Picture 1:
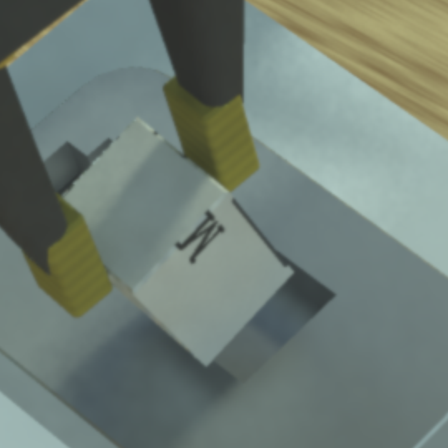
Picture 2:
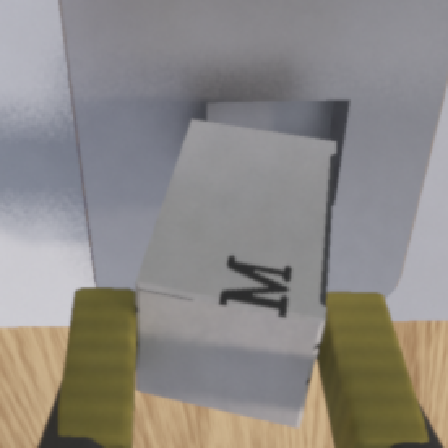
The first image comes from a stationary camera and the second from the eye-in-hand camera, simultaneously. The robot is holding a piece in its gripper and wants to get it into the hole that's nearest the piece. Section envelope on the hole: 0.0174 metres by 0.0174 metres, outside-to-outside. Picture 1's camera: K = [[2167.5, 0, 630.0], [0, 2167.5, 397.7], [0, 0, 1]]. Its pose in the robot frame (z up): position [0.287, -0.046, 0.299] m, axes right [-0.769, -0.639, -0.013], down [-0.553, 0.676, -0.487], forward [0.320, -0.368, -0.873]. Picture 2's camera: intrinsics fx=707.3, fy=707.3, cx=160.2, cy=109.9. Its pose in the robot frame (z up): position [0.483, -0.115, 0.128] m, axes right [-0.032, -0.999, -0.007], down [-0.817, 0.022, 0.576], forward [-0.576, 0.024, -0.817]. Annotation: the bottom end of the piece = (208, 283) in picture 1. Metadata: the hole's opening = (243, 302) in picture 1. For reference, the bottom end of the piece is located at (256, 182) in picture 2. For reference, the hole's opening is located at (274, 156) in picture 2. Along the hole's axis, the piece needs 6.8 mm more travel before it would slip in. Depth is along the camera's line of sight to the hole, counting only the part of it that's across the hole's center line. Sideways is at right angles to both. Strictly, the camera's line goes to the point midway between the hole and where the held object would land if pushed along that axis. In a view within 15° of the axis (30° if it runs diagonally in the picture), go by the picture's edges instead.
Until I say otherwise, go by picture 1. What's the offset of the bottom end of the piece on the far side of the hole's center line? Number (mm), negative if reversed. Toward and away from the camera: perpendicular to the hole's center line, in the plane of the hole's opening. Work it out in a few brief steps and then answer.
Picture 1: tip at (208, 283), hole at (243, 302)
Picture 2: tip at (256, 182), hole at (274, 156)
Let g be the gap along the axis, d the offset away from picture 1's camera, and s the offset to the right in picture 1
s ≈ -3.5 mm
In picture 1 it looks 3.6 mm out along the axis: 0.55 g + 0.84 d + 0.01 s = 3.6
In picture 2 it looks 2.6 mm out along the axis: 0.64 g - 0.57 d + 0.51 s = 2.6
Solving: g = 6.8 mm, d = -0.1 mm
Final answer: -0.1
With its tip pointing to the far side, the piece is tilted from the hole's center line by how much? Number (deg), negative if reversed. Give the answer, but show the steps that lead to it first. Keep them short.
Tip at (208, 283)
20 mm back along its center line: (151, 221)
If it were straight, that would be at (177, 195)
The difference has a component of 14.9 px to the near side
At about 6.78 px/mm, that's 14.9 / 6.78 = 2.2 mm
Its back end leans asin(2.2 / 20) = 6° that way, so its tip points to the far side
Final answer: 6
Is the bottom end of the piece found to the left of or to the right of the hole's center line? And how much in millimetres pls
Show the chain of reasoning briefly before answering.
Tip at (208, 283), hole at (243, 302)
Gap along the axis ≈ 6.8 mm
Pushed straight in, it lands at (217, 311)
Its miss has a component of 27.1 px left
Scale that way ≈ 7.71 px/mm
Offset = 27.1 / 7.71 = 3.5 mm
Final answer: 3.5 mm left
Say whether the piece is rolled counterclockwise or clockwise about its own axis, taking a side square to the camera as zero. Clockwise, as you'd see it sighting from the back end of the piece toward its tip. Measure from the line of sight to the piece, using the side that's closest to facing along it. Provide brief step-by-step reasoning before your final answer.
Across its tip, its midline runs from (164, 330) to (251, 237)
Square to the camera, that would run from (159, 326) to (255, 241)
So it's rolled about 6° counterclockwise
Final answer: counterclockwise
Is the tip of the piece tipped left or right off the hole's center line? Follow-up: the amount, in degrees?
11° right
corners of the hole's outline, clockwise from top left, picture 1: (149, 310), (242, 224), (336, 294), (243, 383)
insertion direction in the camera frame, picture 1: [0.01, 0.49, 0.87]
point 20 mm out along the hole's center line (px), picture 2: (297, 275)
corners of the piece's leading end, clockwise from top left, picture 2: (192, 117), (336, 139), (315, 242), (187, 219)
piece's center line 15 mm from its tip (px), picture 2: (237, 276)
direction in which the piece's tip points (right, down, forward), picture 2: [0.23, -0.56, 0.79]
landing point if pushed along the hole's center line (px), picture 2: (250, 147)
